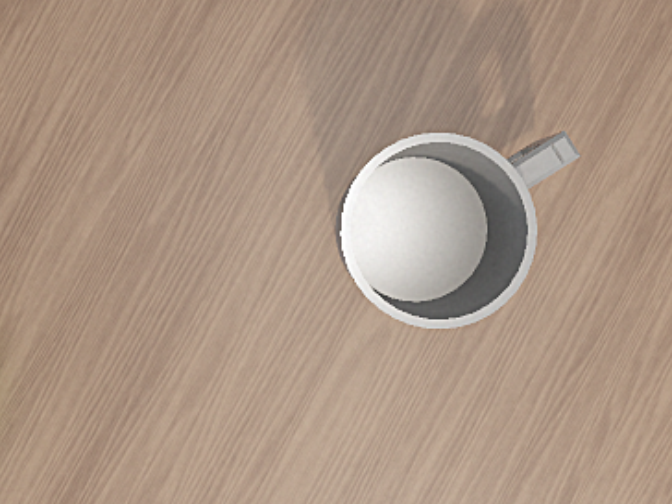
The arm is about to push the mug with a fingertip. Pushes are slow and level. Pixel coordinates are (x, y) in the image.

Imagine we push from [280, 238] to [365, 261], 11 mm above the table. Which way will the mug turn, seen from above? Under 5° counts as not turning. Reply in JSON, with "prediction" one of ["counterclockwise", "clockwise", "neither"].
{"prediction": "counterclockwise"}
